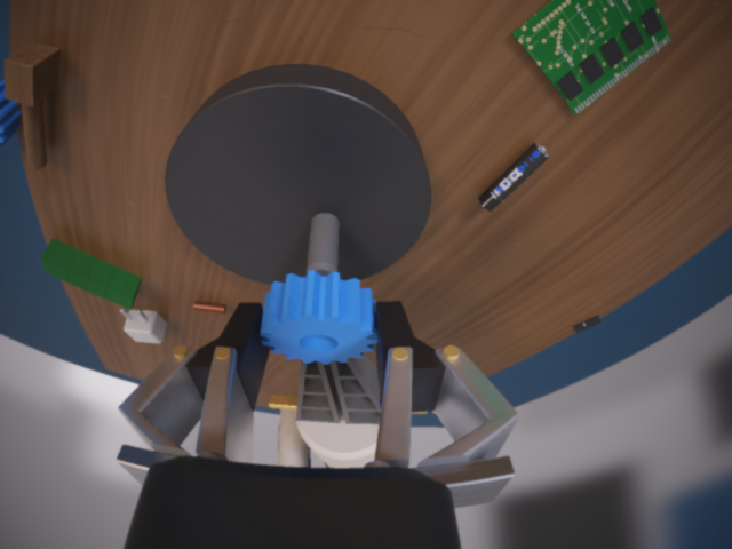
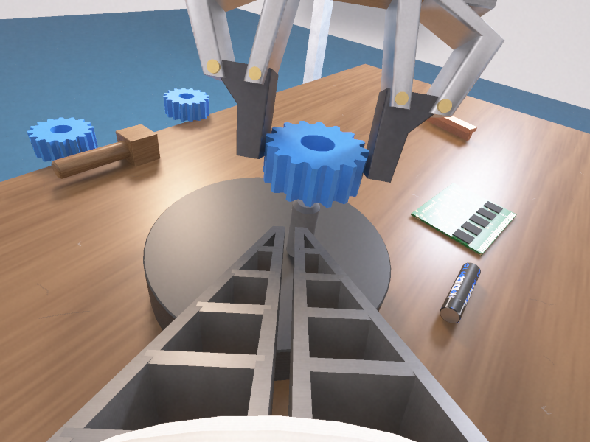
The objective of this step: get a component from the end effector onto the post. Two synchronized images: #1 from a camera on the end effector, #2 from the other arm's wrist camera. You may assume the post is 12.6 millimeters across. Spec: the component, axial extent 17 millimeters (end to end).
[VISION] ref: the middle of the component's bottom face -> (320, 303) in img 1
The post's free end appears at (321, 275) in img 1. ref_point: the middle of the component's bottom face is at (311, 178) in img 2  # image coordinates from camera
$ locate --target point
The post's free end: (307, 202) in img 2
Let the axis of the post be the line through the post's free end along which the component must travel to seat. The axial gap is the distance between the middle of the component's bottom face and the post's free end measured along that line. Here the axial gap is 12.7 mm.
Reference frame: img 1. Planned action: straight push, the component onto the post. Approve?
Yes. It's lined up and straight, so guide it straight on.

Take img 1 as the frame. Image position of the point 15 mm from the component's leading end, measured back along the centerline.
(318, 339)

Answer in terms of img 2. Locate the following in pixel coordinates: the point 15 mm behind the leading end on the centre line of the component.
(317, 146)

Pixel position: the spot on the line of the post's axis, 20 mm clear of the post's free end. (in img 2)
(313, 163)

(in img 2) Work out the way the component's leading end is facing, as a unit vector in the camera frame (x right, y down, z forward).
[-0.12, 0.77, 0.62]

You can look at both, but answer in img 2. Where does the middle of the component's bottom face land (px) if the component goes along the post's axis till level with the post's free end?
(307, 202)

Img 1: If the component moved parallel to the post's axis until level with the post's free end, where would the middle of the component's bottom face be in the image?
(321, 276)
